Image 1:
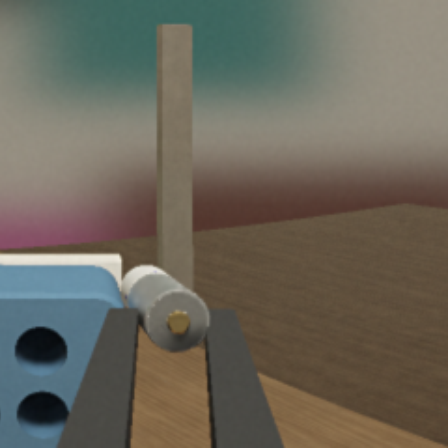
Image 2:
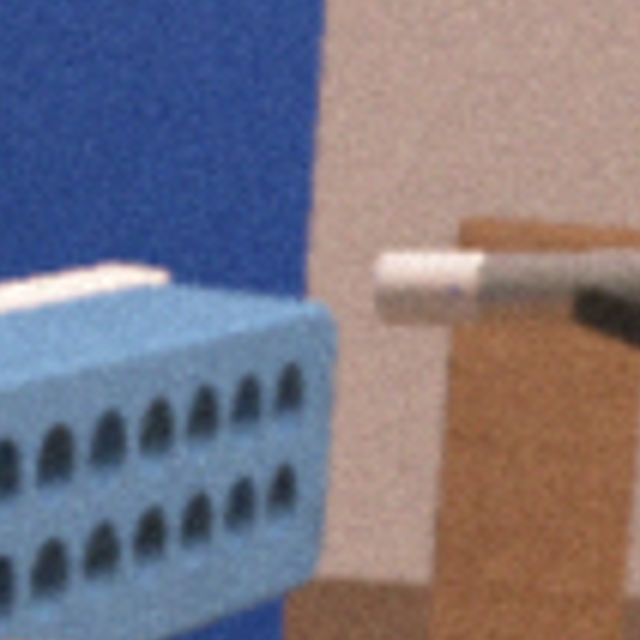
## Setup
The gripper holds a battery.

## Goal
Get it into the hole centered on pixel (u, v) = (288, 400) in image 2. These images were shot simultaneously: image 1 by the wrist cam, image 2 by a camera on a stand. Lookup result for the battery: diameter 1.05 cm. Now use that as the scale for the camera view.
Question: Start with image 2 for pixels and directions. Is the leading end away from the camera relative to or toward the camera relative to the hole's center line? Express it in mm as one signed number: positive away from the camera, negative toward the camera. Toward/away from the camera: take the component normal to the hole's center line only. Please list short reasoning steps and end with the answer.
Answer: Image 2: leading end at [384, 290], hole at [288, 400]
Image 1: leading end at [145, 290], hole at [41, 351]
Let g be the gap along the axis, d the offset away from image 2's camera, and s the offset downward in image 2
s ≈ -17.4 mm
In image 2 it looks 11.8 mm out along the axis: 0.92 g + 0.39 d + 0.01 s = 11.8
In image 1 it looks 20.5 mm across the axis (right is positive): 1.0 d - 0.08 s = 20.5
Solving: g = 4.9 mm, d = 19.1 mm
=> 19.1
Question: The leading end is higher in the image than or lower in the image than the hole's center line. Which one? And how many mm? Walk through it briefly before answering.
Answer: Leading end at [384, 290], hole at [288, 400]
Gap along the axis ≈ 4.9 mm
Pushed straight in, it lands at [353, 286]
Its miss has a component of 120.7 px up in the image
Scale that way ≈ 6.94 px/mm
Offset = 120.7 / 6.94 = 17.4 mm
=> higher, 17.4 mm
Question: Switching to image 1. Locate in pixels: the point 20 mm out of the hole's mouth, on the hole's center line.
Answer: [39, 381]
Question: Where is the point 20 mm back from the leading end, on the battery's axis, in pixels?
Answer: [158, 303]
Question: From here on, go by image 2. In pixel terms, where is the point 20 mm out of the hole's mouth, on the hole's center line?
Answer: [418, 417]
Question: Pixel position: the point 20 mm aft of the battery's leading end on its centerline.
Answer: [514, 289]
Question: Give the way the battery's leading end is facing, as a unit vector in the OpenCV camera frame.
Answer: [-0.93, -0.03, 0.36]
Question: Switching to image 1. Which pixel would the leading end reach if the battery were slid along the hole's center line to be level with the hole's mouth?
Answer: [143, 285]
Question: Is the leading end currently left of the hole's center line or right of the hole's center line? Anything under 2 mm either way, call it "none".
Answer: right
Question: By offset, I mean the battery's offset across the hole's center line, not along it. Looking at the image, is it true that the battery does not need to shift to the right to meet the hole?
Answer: Yes
